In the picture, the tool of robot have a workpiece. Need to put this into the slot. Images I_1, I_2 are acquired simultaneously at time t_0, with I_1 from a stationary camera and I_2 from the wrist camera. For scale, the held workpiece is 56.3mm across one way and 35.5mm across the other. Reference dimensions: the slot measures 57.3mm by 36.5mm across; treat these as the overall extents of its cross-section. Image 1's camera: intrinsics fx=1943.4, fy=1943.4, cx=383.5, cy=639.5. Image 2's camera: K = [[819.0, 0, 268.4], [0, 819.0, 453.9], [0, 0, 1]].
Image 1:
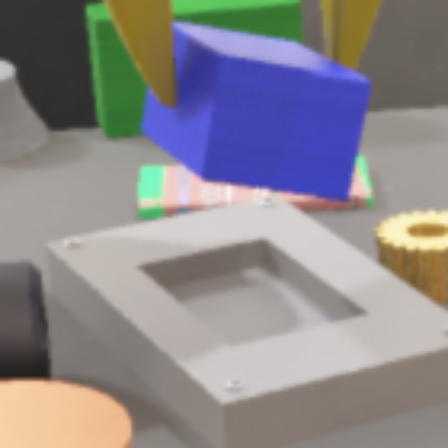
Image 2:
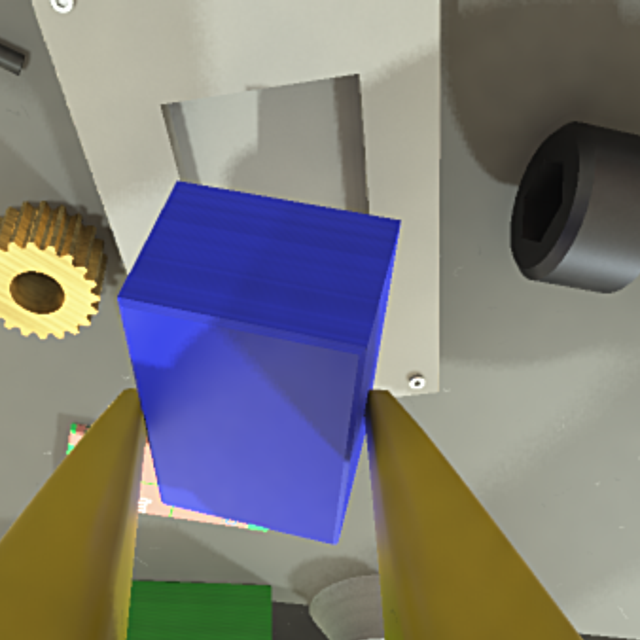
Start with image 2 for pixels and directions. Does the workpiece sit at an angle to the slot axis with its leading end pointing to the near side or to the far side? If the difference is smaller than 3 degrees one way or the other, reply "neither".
Near side
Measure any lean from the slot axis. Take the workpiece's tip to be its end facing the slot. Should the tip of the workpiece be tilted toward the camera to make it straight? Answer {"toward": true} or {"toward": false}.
{"toward": false}
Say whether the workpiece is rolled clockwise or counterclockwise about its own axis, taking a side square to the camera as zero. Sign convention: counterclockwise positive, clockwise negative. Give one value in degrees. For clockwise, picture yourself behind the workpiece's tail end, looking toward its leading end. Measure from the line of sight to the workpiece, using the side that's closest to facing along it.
+12
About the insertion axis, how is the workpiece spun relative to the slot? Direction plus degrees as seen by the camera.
CW 10°
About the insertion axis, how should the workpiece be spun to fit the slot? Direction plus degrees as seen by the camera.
CCW 10°
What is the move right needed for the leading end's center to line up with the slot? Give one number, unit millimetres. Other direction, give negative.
-0.2
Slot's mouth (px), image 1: (249, 289)
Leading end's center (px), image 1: (241, 167)
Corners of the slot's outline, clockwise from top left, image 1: (135, 265), (265, 237), (369, 313), (231, 346)
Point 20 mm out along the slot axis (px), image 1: (244, 211)
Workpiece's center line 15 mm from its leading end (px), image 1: (252, 103)
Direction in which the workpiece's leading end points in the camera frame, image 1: [-0.20, 0.91, 0.36]
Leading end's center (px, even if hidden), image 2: (285, 322)
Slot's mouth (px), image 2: (281, 224)
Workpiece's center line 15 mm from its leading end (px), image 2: (263, 384)
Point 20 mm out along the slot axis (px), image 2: (282, 285)
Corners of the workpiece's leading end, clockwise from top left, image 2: (184, 182), (395, 220), (362, 429), (206, 395)
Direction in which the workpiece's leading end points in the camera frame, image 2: [0.26, -0.80, 0.54]
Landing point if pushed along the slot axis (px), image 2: (282, 223)
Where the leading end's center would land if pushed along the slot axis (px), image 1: (248, 289)
